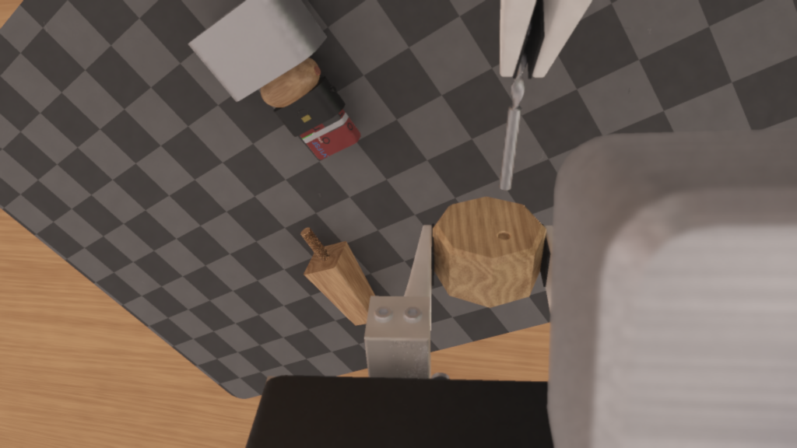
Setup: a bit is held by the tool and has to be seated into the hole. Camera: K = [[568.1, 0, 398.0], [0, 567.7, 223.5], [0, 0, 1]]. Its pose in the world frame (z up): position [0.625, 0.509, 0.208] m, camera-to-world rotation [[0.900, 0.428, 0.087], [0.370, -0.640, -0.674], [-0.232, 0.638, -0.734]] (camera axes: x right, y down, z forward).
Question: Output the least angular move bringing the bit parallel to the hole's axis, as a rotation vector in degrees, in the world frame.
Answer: [0, 0, 2]

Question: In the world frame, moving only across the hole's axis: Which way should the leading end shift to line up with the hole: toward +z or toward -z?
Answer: -z

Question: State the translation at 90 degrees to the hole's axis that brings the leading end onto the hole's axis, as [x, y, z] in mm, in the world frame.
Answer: [0.9, 0.0, -6.3]

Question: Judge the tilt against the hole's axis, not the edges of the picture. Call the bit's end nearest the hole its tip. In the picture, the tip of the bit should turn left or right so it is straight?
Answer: right

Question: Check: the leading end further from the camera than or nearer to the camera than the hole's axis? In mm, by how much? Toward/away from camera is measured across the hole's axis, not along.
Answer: 6.2 mm nearer
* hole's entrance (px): [504, 235]
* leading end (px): [504, 187]
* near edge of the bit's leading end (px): [504, 191]
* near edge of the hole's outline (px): [503, 239]
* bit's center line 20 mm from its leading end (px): [512, 130]
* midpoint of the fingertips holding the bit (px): [521, 54]
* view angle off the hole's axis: 52.5°
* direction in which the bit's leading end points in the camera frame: [0.00, 0.80, 0.60]
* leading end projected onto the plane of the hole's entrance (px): [500, 246]
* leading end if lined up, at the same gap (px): [509, 177]
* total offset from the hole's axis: 6.3 mm
